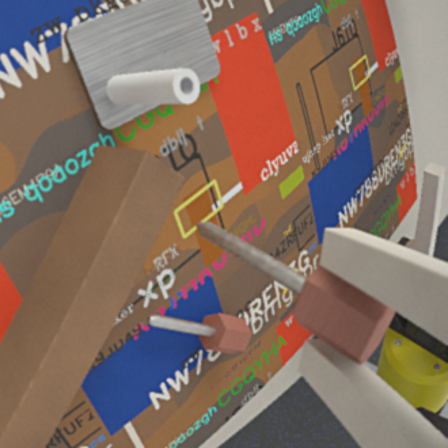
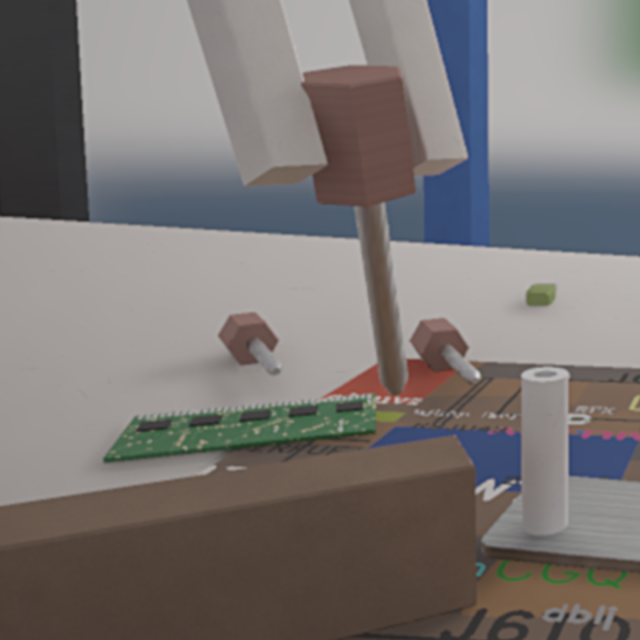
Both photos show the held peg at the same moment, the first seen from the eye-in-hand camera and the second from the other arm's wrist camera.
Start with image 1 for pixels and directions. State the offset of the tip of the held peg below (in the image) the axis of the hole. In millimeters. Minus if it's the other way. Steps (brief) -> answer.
Tip at (198, 225), hole at (186, 85)
Gap along the axis ≈ 7.1 mm
Pushed straight in, it lands at (184, 221)
Its miss has a component of 135.3 px down in the image
Scale that way ≈ 3.2 px/mm
Offset = 135.3 / 3.2 = 42.3 mm
=> +42.3

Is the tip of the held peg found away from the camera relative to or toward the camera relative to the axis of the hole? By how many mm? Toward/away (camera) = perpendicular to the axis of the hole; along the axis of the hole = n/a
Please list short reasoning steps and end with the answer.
Image 1: tip at (198, 225), hole at (186, 85)
Image 2: tip at (396, 392), hole at (545, 374)
Let g be the gap along the axis, d the offset away from image 1's camera, and s the offset downward in image 1
s ≈ 42.3 mm
In image 1 it looks 1.6 mm out along the axis: 0.67 g + 0.73 d - 0.16 s = 1.6
In image 2 it looks -2.5 mm out along the axis: 0.96 g - 0.23 d - 0.19 s = -2.5
Solving: g = 7.0 mm, d = 5.1 mm
=> away, 5.1 mm

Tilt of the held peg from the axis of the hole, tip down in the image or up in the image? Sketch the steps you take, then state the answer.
Tip at (198, 225)
50 mm back along its center line: (333, 305)
If it were straight, that would be at (334, 271)
The difference has a component of 39.6 px down in the image
At about 4.07 px/mm, that's 39.6 / 4.07 = 9.7 mm
Its rear end leans asin(9.7 / 50) = 11° that way, so its tip points up in the image
=> up

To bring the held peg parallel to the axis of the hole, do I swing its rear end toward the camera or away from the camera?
toward

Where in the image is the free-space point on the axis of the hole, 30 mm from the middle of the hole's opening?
(261, 83)

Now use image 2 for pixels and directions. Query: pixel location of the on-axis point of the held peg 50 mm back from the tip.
(362, 152)

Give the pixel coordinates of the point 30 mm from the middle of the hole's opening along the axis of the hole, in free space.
(545, 251)

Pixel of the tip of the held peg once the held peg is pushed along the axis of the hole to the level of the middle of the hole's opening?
(396, 426)
